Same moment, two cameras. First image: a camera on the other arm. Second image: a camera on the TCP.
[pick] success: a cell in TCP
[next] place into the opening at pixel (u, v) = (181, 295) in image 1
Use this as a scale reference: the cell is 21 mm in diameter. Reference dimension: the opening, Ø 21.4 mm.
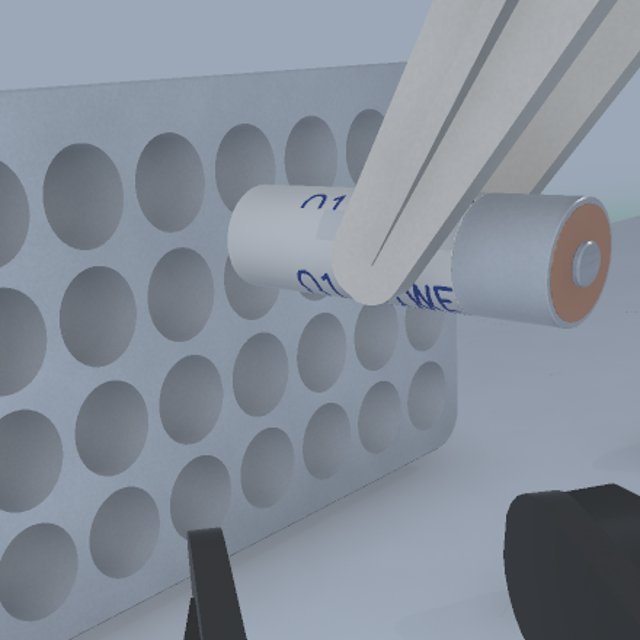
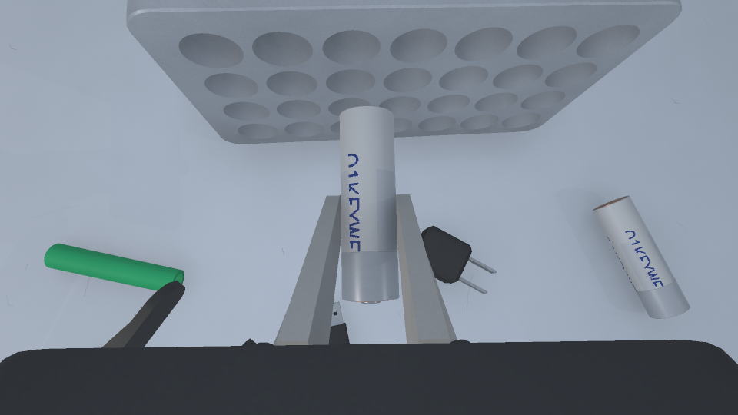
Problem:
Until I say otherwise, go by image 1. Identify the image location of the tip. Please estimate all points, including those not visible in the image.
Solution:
(261, 235)
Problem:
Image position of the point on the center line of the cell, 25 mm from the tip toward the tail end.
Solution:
(356, 243)
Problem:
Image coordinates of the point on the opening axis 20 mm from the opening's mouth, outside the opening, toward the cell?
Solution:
(247, 299)
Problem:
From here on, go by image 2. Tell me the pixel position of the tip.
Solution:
(366, 115)
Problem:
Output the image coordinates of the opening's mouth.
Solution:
(350, 82)
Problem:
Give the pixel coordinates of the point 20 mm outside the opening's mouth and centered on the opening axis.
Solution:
(353, 126)
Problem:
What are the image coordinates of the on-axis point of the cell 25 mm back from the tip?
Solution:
(367, 178)
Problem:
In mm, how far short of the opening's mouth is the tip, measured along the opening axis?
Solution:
21 mm
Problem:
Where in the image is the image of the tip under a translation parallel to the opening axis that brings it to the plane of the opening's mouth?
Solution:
(362, 66)
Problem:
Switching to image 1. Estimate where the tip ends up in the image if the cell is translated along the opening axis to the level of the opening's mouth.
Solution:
(190, 235)
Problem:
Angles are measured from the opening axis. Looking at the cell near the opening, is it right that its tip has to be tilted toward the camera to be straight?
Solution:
Yes
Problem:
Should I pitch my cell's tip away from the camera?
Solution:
No.
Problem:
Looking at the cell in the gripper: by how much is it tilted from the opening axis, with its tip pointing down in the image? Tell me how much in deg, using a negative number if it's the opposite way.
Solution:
-3.8
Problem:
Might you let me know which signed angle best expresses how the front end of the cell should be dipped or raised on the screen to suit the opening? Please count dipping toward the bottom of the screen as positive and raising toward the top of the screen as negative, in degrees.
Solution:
+3.8°
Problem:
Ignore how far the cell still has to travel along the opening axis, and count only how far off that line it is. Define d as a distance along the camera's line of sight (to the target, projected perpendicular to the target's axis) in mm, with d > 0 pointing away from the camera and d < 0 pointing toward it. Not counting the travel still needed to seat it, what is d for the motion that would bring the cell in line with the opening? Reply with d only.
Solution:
-2
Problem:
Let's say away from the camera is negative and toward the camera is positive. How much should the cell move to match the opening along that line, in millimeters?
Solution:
+2 mm
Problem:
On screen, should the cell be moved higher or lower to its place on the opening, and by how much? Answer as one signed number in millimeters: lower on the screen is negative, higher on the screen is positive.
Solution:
-13 mm
